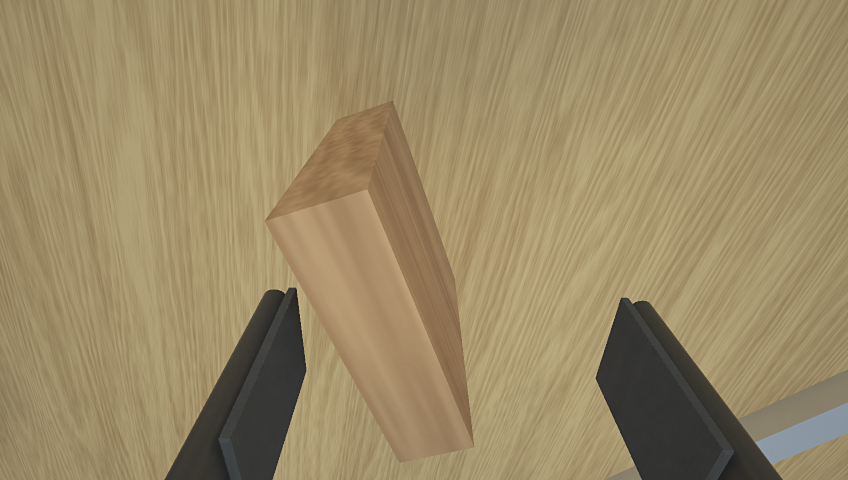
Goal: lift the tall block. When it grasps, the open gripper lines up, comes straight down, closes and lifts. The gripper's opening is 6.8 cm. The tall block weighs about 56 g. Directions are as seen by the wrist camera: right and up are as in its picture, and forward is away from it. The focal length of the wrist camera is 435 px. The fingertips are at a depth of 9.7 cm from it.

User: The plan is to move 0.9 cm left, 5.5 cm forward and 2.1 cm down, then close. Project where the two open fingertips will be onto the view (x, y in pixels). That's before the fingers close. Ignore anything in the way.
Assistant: (320, 359) and (515, 364)

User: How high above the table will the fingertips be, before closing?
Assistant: 2.7 cm

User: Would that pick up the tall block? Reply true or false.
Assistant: false
